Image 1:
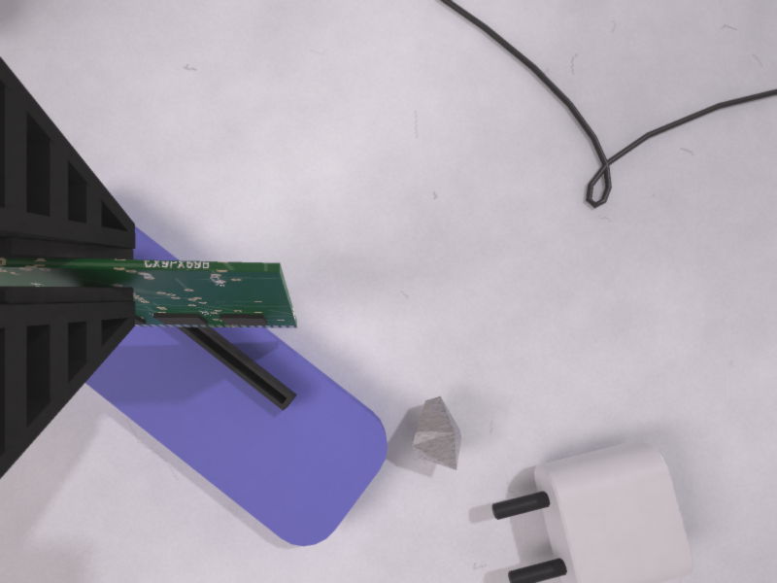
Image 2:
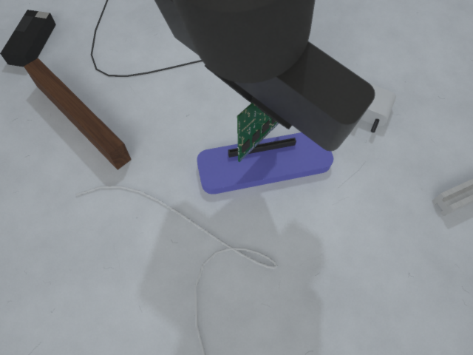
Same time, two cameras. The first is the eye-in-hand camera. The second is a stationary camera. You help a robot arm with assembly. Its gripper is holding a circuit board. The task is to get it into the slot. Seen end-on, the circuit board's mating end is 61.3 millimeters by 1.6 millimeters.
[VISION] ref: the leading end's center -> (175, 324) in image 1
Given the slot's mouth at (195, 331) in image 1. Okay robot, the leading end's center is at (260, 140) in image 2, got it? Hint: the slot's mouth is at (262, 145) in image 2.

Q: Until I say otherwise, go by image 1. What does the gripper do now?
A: Tilt the circuit board's rear end 8 degrees toward the bottom of the picture and 4 degrees to the far side, pivoting on its leading end. Twist it 38 degrees clockwise, as seen from its rear end. Move the circuit board 1.4 mm toward the bottom of the picture and 2.4 mm to the near side. Then slide it straight in.

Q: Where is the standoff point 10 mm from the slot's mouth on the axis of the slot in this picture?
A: (182, 330)

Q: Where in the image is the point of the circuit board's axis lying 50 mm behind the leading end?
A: (89, 272)

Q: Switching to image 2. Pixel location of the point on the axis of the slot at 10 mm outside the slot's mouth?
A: (263, 139)

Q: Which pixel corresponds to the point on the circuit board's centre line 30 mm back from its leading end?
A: (261, 117)

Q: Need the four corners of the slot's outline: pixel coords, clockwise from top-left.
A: (230, 150), (293, 138), (294, 140), (230, 152)

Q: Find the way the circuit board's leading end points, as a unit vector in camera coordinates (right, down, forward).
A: [0.02, 0.58, 0.82]

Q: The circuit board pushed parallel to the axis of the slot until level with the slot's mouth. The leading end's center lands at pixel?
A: (259, 145)

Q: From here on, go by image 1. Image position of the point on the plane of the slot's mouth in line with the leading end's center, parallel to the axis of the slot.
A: (187, 325)

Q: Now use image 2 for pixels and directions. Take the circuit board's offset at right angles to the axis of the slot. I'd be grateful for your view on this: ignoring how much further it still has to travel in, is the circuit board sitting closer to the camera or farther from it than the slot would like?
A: closer

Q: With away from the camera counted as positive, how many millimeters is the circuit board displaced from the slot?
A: -1.1 mm
